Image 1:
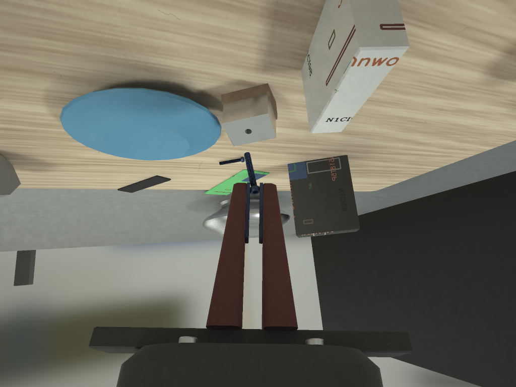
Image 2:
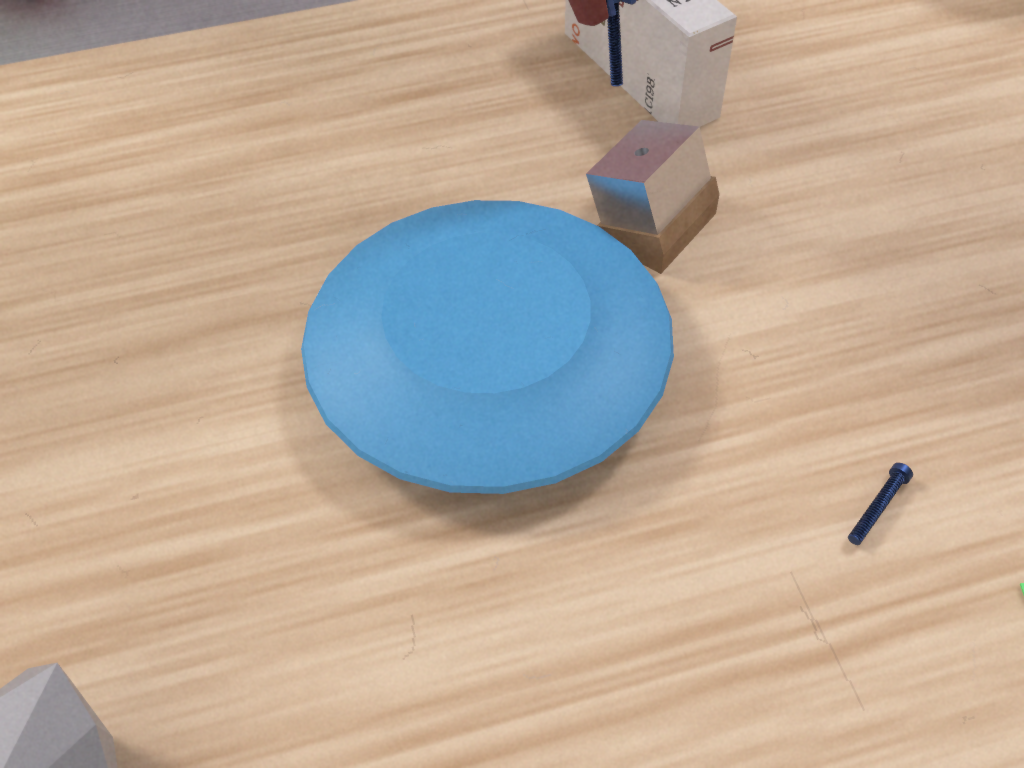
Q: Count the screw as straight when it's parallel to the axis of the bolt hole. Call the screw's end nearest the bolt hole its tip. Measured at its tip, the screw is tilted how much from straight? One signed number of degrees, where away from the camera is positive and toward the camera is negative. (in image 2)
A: -3°

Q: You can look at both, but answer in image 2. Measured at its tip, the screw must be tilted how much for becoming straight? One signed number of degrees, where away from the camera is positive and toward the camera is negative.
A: +3°

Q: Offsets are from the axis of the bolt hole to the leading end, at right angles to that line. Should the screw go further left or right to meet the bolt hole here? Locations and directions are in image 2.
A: right

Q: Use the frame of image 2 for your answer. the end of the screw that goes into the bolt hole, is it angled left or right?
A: left

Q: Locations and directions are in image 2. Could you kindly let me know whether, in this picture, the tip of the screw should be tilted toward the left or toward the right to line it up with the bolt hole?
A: The tip should be tilted toward the right.

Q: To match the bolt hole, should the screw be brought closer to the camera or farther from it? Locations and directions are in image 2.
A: Closer

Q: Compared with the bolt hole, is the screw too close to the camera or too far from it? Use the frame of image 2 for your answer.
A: Too far

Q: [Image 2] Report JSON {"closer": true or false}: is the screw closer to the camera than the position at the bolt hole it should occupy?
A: {"closer": false}
